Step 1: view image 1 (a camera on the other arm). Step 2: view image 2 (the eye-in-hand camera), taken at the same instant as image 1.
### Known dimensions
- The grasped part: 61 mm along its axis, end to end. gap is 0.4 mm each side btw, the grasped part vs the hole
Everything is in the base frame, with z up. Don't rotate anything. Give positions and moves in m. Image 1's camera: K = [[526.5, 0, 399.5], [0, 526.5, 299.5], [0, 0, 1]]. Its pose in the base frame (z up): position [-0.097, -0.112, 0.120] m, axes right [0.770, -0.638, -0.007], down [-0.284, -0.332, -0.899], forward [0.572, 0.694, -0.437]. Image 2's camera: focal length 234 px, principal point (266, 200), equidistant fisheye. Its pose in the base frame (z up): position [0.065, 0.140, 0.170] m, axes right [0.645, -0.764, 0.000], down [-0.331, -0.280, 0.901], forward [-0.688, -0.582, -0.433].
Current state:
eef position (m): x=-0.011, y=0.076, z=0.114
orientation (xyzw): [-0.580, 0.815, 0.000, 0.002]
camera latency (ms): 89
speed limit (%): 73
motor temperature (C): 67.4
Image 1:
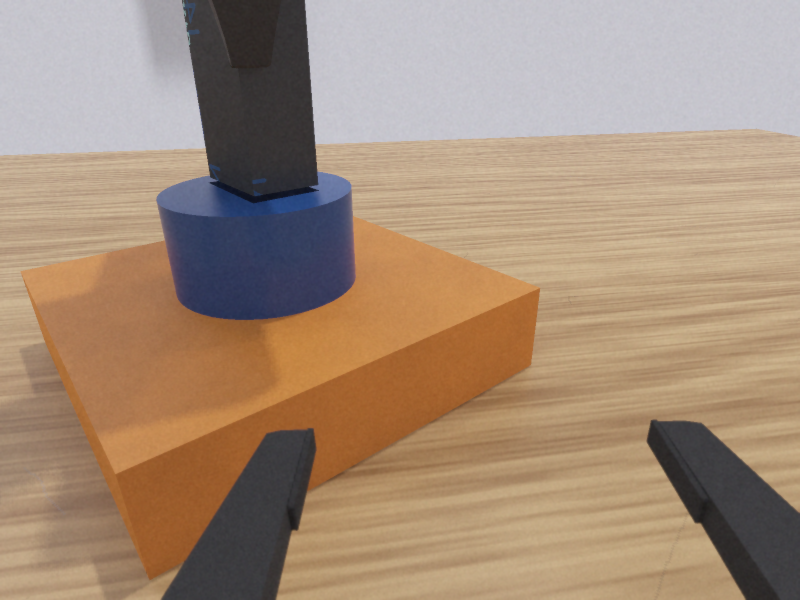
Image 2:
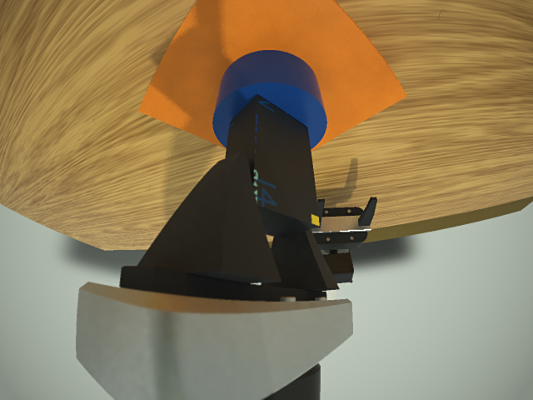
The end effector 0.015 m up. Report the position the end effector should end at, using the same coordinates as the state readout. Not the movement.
x=-0.011, y=0.076, z=0.129
